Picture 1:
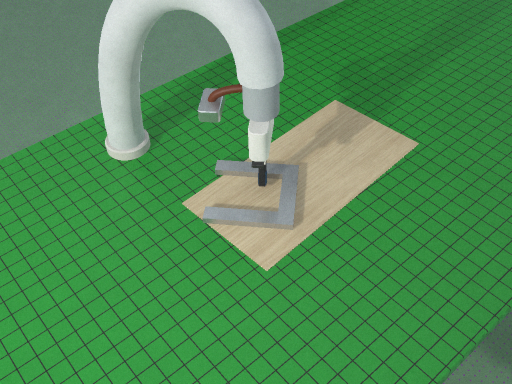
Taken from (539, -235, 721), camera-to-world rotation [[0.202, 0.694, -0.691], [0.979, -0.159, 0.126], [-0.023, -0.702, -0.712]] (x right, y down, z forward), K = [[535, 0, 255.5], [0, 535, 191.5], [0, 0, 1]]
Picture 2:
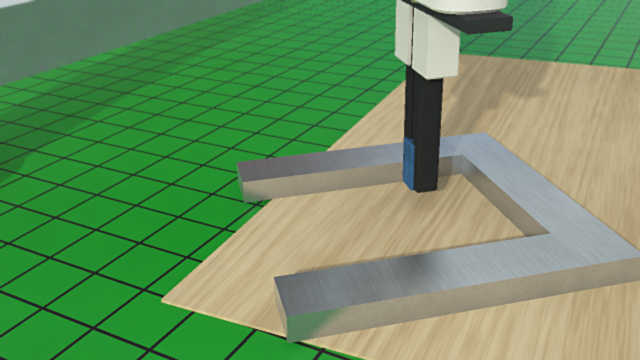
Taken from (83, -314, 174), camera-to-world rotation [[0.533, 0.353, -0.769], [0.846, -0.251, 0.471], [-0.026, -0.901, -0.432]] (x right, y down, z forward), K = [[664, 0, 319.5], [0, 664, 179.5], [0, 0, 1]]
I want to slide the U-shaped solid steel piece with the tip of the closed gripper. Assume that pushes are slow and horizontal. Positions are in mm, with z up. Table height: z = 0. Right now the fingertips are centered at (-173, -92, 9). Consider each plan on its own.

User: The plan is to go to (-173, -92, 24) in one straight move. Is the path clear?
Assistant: Yes.

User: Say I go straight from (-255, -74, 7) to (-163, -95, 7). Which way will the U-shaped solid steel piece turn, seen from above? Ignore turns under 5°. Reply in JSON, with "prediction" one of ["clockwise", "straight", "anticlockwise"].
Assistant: {"prediction": "straight"}

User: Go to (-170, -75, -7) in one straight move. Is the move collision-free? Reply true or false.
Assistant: false

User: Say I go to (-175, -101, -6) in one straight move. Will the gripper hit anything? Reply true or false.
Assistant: true

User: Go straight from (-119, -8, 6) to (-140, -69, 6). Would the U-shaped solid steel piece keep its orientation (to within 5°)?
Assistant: Yes.

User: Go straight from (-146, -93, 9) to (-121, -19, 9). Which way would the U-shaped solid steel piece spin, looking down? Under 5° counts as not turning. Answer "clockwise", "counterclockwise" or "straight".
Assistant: straight

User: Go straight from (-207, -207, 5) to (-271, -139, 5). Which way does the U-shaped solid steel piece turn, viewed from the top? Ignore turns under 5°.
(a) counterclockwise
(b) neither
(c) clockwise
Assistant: c

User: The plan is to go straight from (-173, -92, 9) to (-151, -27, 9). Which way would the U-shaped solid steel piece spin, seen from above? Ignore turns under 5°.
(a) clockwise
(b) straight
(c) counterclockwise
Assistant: a

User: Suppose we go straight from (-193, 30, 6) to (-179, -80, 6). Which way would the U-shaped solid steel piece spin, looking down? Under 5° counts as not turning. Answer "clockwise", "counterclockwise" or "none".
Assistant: counterclockwise

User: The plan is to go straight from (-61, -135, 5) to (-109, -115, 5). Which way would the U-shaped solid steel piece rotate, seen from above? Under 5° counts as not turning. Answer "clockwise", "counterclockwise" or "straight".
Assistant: straight

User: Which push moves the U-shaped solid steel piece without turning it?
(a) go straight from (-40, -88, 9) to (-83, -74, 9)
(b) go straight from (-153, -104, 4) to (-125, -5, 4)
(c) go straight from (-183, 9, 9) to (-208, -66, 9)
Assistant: (b)

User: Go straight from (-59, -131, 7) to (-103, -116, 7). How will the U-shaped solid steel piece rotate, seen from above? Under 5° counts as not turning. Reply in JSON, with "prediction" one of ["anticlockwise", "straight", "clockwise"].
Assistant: {"prediction": "straight"}

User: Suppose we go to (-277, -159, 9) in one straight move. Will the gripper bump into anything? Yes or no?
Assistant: Yes
